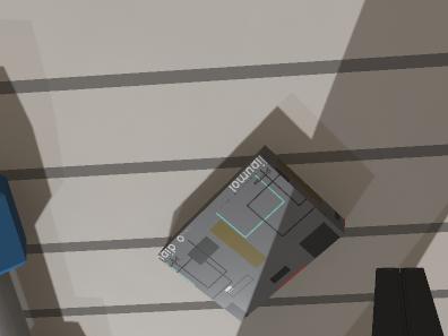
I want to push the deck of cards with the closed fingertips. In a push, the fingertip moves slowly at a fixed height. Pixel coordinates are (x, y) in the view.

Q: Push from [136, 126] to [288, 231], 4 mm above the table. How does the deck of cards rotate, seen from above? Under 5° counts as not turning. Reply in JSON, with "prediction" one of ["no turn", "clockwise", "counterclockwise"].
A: {"prediction": "clockwise"}

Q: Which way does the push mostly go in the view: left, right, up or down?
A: right
